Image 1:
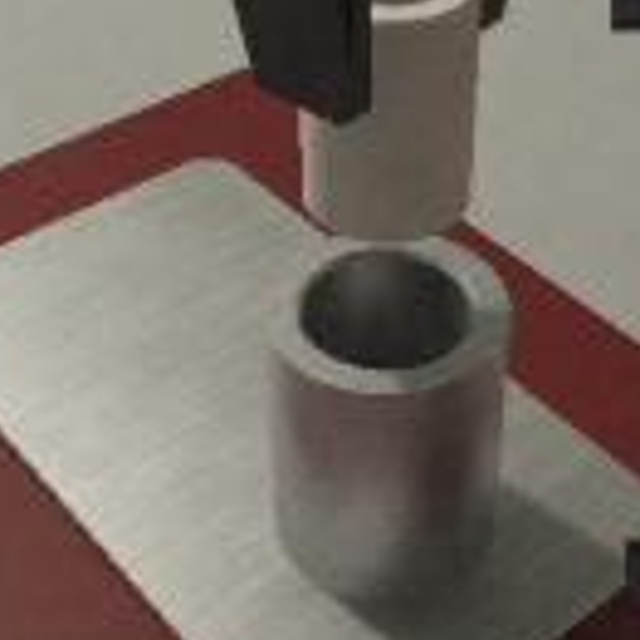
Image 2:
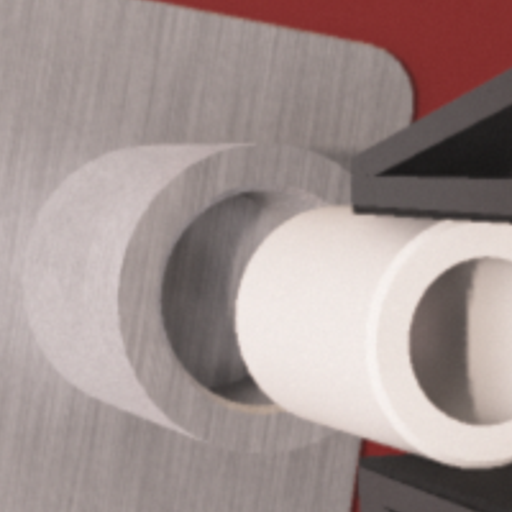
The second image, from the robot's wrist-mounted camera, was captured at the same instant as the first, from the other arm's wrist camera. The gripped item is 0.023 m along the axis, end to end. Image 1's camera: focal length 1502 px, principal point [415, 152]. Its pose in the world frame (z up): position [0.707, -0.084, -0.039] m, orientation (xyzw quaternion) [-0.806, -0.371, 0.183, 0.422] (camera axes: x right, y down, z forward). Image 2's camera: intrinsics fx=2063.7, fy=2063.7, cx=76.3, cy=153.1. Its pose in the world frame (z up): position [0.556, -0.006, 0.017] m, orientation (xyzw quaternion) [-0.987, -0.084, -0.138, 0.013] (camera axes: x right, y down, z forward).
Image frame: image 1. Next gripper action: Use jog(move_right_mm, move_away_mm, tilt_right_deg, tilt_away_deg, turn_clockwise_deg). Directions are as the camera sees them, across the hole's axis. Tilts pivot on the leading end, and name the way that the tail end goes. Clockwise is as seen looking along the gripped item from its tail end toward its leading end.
jog(0.1, 0.2, 0, 0, 0)
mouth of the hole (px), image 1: [387, 306]
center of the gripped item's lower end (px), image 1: [387, 190]
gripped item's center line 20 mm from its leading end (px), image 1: [390, 9]
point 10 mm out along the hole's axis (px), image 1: [387, 229]
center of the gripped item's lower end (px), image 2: [338, 314]
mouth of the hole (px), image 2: [265, 298]
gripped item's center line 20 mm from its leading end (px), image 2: [460, 336]
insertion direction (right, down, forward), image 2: [-0.27, 0.00, 0.96]
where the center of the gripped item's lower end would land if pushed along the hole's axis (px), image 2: [266, 301]
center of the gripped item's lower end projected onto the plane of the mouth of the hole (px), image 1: [386, 307]
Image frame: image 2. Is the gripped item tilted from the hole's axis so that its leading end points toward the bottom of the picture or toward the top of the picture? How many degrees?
0°
